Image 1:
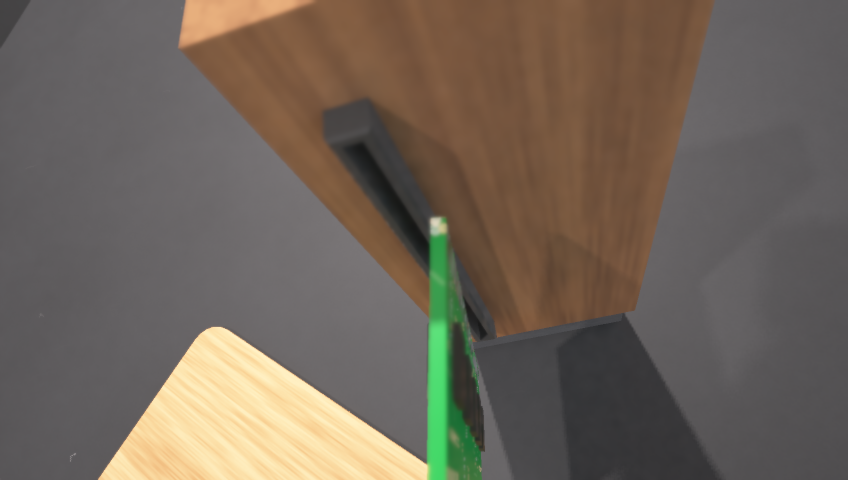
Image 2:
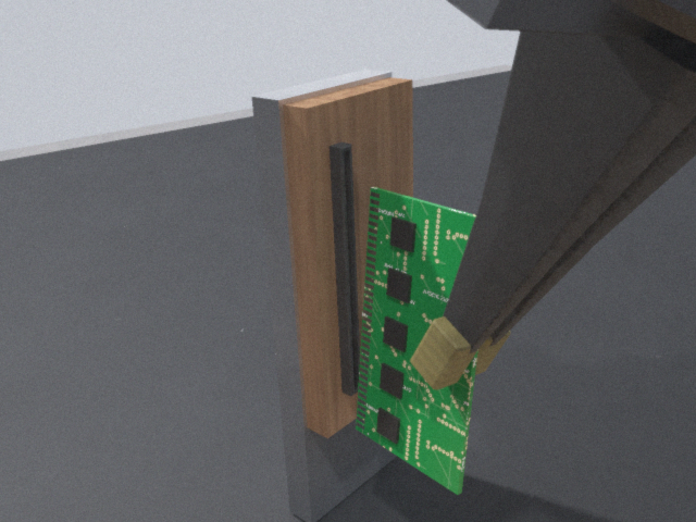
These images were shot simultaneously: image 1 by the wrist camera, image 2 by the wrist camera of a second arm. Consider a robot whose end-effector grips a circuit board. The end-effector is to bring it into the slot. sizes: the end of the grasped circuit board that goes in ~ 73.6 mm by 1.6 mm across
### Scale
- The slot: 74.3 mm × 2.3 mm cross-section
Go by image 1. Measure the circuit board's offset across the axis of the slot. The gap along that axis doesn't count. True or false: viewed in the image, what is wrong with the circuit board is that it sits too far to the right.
True

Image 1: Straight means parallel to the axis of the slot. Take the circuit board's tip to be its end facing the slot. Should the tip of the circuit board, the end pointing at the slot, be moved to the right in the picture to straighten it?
No

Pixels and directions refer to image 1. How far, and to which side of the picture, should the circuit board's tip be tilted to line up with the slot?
8° to the left

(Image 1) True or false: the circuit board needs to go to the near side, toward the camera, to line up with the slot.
True
